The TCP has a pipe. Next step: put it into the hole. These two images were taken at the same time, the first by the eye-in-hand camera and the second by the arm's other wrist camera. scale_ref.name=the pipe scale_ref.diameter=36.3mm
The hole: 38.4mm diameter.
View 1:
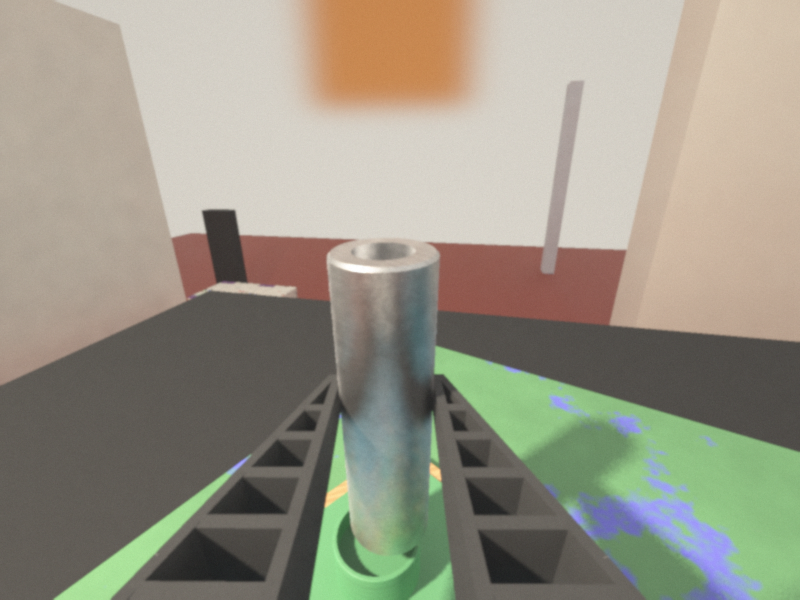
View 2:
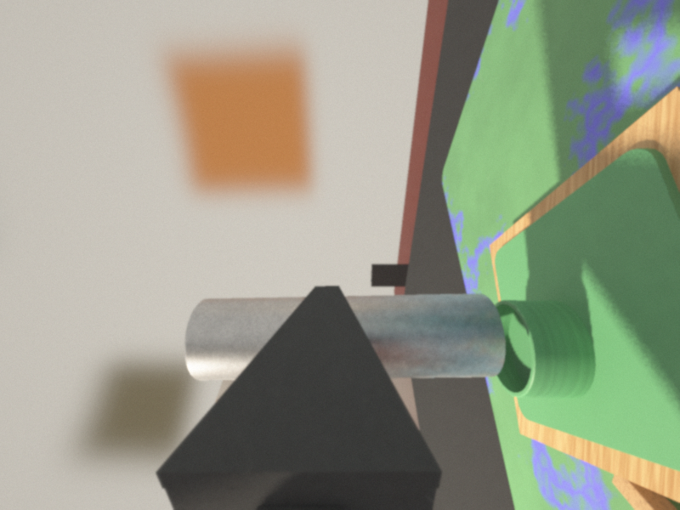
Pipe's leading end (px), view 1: (389, 515)
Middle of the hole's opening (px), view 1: (376, 533)
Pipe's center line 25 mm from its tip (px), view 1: (388, 477)
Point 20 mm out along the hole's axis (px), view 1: (375, 503)
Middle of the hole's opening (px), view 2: (506, 346)
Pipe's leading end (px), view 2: (483, 333)
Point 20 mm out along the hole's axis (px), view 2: (461, 345)
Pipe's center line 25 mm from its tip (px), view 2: (427, 334)
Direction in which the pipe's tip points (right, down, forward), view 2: [1.00, -0.02, -0.03]
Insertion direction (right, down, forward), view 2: [1.00, 0.00, -0.07]
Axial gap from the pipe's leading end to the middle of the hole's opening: 10.8 mm
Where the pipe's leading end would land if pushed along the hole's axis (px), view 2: (508, 334)
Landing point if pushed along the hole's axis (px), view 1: (389, 531)
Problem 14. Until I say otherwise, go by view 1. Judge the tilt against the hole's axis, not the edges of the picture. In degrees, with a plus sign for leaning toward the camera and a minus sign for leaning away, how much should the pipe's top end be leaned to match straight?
-2.8°
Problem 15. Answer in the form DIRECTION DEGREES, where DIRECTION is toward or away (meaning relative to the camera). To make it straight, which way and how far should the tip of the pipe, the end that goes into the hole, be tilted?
toward 2.8
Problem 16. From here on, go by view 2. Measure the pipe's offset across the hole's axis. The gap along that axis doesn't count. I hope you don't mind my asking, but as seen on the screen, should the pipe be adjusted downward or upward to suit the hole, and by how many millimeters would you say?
Downward, 5.4 mm
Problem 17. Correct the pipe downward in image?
Yes
